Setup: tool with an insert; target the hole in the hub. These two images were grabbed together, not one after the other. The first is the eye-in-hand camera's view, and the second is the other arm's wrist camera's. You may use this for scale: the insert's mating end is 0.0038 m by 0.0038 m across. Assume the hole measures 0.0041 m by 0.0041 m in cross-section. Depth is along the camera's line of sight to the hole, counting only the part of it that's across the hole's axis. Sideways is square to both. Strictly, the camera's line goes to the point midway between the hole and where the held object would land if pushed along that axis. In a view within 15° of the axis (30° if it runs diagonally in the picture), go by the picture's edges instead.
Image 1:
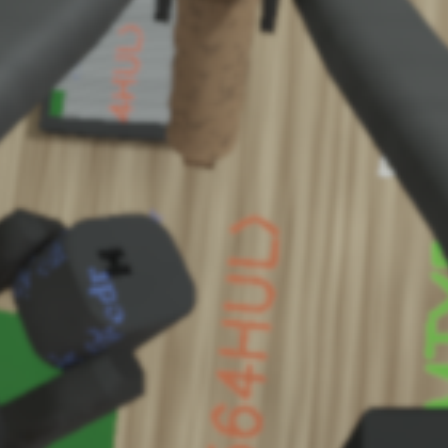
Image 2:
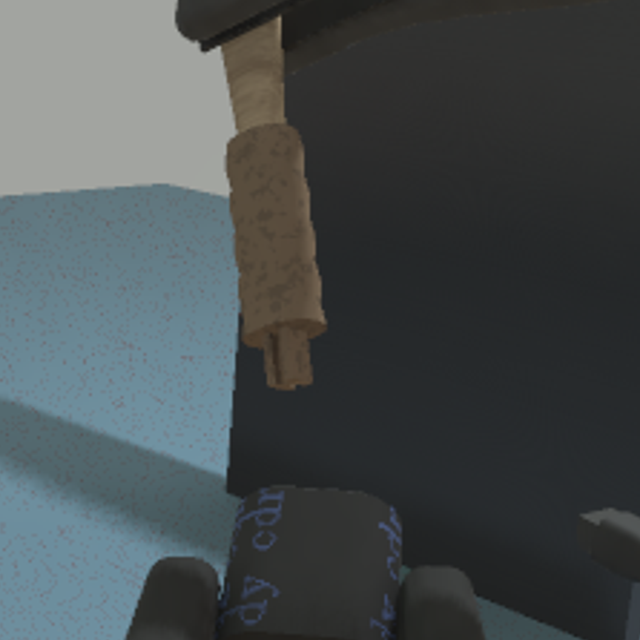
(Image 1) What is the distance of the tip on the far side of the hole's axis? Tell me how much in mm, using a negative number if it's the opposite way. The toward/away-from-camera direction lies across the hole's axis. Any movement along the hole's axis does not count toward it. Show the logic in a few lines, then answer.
Image 1: tip at [200, 155], hole at [114, 262]
Image 2: tip at [290, 384], hole at [307, 524]
Let g be the gap along the axis, d the offset away from image 1's camera, and s the offset to the right in image 1
s ≈ -3.2 mm
In image 1 it looks 16.3 mm out along the axis: 0.65 g + 0.76 d + 0.01 s = 16.3
In image 2 it looks 15.5 mm out along the axis: 0.79 g - 0.58 d - 0.19 s = 15.5
Solving: g = 21.3 mm, d = 3.3 mm
Answer: 3.3
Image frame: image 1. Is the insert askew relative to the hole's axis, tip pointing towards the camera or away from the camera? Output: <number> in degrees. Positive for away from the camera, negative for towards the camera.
21
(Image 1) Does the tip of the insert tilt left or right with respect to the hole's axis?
Right
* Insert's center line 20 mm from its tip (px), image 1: [212, 49]
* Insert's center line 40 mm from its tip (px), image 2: [256, 88]
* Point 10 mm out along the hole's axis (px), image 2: [317, 449]
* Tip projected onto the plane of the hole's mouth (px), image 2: [266, 532]
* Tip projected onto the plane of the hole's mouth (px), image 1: [113, 232]
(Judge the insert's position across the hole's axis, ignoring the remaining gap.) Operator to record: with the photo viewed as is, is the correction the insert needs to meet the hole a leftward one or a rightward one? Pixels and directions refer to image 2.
Rightward
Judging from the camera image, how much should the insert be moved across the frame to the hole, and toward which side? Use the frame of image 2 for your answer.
4.1 mm toward the right
